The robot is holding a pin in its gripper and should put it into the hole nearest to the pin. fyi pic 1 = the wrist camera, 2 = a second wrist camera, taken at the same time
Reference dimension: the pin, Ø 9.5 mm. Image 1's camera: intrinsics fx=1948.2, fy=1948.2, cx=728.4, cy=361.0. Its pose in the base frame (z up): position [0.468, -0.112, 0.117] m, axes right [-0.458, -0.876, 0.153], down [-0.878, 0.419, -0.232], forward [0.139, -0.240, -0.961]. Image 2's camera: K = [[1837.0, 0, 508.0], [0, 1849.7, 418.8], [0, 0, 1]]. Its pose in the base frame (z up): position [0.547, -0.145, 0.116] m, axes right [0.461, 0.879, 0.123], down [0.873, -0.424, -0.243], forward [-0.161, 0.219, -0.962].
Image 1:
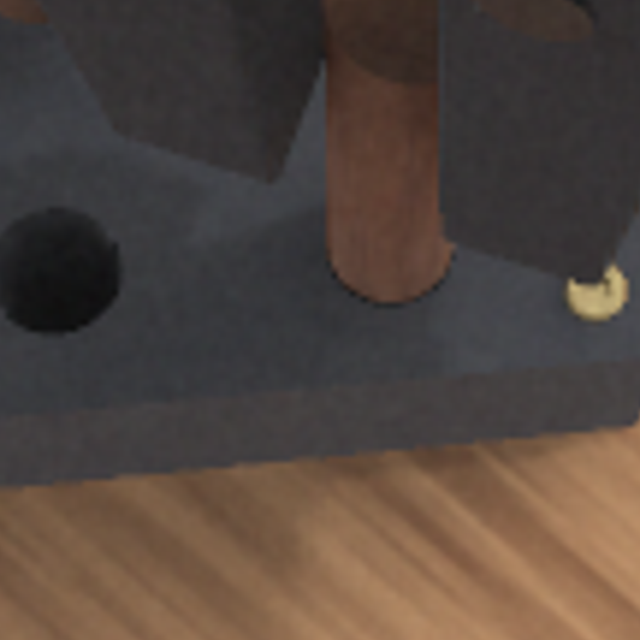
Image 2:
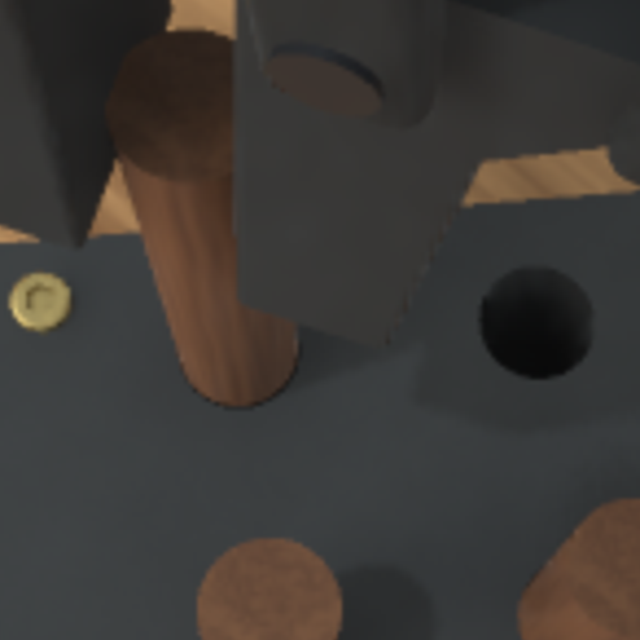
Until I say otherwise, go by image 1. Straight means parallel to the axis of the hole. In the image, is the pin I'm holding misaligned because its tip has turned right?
No
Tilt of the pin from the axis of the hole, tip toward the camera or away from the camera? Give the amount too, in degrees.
away, 1°
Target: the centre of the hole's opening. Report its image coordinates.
(389, 244)
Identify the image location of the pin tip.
(390, 242)
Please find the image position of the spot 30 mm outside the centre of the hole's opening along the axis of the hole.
(382, 103)
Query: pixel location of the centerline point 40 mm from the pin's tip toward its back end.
(409, 49)
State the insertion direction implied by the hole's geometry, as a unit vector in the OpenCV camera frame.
[-0.15, 0.23, 0.96]
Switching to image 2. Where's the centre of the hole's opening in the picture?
(239, 349)
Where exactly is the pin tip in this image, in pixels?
(238, 349)
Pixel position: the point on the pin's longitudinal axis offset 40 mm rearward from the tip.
(199, 152)
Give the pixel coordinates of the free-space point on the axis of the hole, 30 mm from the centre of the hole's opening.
(231, 221)
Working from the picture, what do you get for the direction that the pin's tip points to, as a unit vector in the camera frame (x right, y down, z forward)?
[-0.08, 0.26, 0.96]
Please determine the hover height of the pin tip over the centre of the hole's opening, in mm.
0.4 mm
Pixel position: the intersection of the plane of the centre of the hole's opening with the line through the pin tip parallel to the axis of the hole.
(239, 350)
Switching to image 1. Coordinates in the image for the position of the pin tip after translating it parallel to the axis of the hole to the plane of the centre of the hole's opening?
(390, 243)
